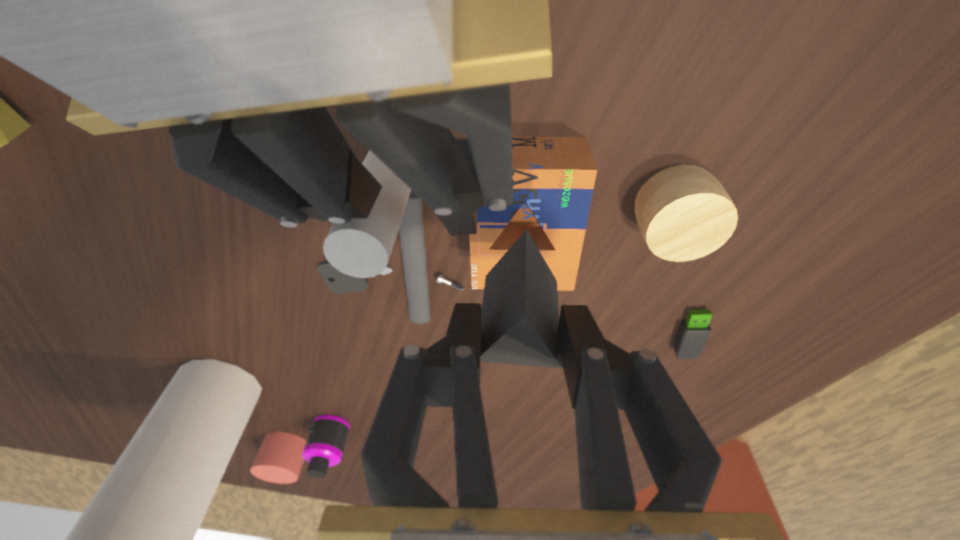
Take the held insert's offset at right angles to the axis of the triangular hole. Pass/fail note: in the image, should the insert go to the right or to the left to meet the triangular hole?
To the right

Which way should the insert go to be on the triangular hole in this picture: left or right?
right

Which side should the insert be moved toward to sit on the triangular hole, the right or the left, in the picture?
right

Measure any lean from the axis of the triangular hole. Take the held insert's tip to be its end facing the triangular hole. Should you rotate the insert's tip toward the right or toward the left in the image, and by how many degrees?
Toward the left, 3°

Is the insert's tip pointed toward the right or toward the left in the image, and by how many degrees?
Toward the right, 3°

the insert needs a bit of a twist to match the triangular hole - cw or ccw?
ccw

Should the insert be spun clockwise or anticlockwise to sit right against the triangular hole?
anticlockwise

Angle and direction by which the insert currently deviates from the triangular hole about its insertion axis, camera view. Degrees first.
2° clockwise
